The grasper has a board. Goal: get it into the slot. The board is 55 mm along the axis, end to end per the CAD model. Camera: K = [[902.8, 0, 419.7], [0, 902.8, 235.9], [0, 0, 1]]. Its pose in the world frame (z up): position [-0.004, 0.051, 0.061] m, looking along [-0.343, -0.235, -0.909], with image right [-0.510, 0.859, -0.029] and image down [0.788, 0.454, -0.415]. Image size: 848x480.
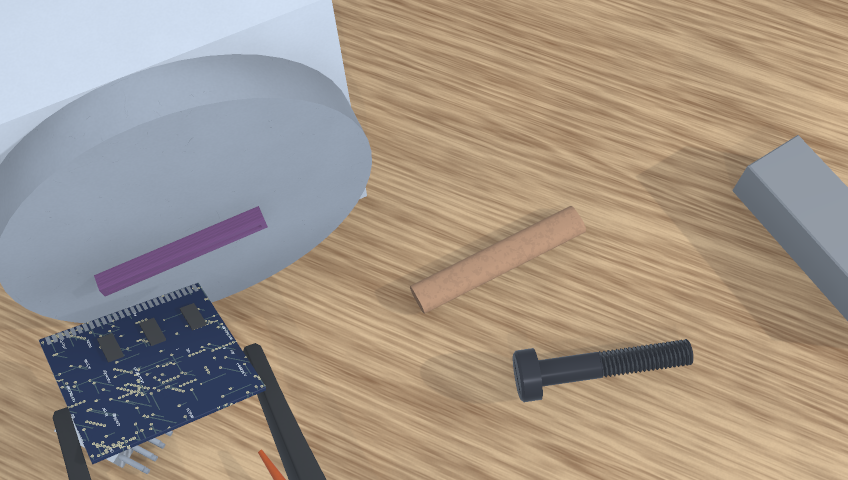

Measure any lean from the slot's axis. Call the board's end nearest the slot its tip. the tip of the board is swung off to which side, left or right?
left
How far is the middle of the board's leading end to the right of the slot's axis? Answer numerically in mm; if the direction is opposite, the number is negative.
-25.3
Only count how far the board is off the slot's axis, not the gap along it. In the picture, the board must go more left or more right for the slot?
More right
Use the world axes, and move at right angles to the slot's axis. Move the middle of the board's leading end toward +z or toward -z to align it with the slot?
+z
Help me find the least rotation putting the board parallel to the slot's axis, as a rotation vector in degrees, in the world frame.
[-15, 10, -10]
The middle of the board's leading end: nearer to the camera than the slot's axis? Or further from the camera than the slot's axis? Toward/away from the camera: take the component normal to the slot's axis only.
further
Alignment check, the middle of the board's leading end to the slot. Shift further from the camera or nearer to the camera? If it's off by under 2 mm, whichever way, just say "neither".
nearer
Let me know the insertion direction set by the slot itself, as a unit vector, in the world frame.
[-0.56, -0.83, 0.00]
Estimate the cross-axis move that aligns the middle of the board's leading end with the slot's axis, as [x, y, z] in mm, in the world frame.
[-22.1, 15.0, 7.9]
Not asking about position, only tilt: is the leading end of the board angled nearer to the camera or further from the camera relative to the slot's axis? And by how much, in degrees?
further, 20 deg
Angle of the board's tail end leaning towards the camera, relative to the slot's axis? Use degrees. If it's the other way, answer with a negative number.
20
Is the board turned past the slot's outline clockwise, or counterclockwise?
clockwise
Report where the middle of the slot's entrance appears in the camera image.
(185,258)
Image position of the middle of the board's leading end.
(121,311)
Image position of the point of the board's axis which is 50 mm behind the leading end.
(176,412)
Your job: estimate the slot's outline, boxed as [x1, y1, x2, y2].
[107, 225, 260, 292]
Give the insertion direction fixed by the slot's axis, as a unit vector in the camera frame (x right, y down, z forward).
[-0.43, -0.82, 0.39]
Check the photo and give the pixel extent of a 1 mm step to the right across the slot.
3.1
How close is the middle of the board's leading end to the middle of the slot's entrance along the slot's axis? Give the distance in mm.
4.9 mm
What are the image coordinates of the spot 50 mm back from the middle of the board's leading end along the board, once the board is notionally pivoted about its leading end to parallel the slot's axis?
(168,445)
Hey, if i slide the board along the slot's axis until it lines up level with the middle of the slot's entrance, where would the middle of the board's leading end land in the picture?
(117,298)
